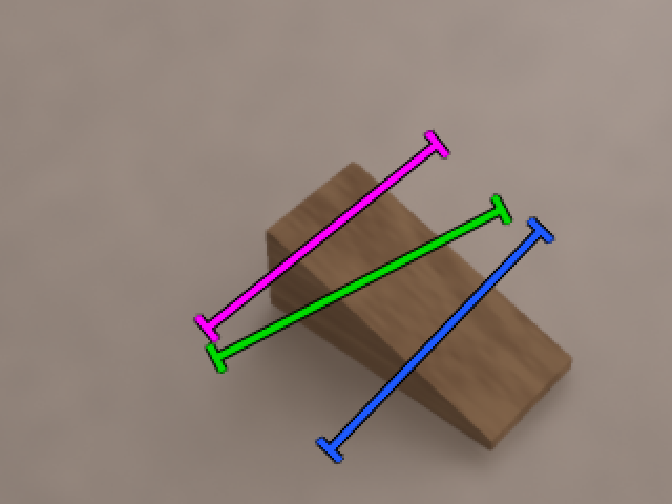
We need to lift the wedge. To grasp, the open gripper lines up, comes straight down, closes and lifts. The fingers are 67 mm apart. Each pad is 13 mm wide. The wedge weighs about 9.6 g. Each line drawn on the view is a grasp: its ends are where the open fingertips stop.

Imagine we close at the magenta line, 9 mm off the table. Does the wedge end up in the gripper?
Yes.
